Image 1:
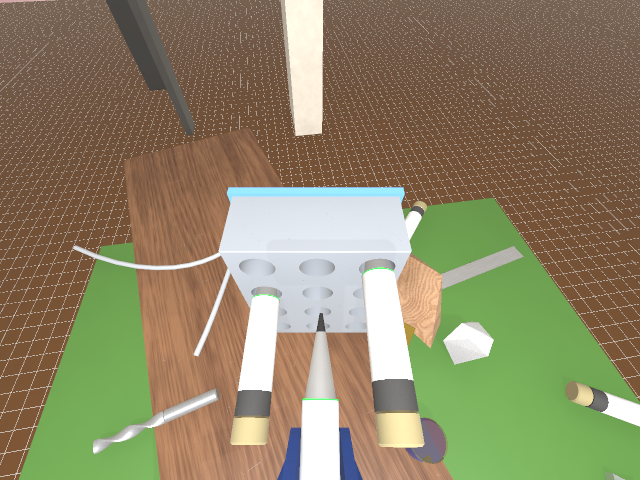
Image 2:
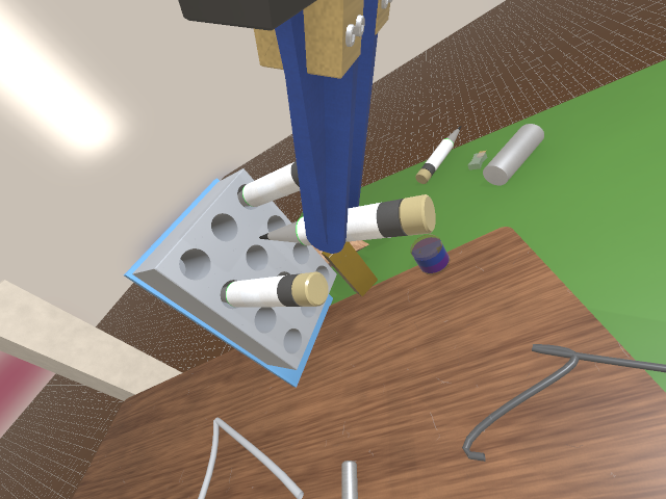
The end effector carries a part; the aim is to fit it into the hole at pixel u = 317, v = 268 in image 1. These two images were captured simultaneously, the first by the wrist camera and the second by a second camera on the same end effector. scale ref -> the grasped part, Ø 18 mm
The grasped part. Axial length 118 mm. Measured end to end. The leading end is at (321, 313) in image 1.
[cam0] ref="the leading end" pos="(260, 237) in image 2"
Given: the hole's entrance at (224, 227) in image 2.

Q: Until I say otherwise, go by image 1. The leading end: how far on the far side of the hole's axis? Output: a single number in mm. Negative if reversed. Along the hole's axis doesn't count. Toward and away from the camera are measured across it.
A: 17.6
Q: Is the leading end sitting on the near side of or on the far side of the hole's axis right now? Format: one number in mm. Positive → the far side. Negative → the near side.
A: 17.6
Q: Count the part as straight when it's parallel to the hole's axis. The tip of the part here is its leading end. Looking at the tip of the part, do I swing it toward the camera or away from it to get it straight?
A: Away
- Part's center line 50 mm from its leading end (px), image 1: (320, 416)
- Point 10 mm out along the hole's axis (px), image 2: (232, 224)
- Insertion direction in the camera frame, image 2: [-0.77, 0.13, 0.63]
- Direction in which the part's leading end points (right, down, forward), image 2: [-0.81, 0.07, 0.59]
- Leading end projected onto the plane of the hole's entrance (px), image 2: (244, 241)
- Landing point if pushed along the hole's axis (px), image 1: (321, 282)
